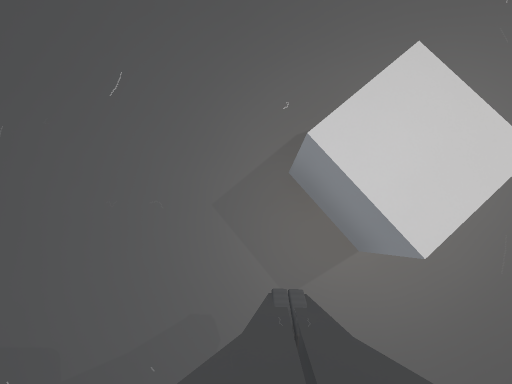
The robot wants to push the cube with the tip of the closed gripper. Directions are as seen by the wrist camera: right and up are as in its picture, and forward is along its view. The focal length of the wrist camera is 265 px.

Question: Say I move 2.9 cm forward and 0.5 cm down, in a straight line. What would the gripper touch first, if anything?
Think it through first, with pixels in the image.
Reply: Path of the gripper's tip: (286, 308) to (279, 291)
Height above the table: 4.5 cm to 1.6 cm
Nothing is in the way.
Answer: Nothing

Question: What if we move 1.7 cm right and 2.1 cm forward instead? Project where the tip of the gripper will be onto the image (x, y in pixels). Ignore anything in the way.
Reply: (324, 286)

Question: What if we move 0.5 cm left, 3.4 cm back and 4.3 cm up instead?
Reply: (279, 165)

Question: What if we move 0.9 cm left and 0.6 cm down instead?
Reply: (259, 327)

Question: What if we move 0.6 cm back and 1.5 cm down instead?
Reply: (287, 365)
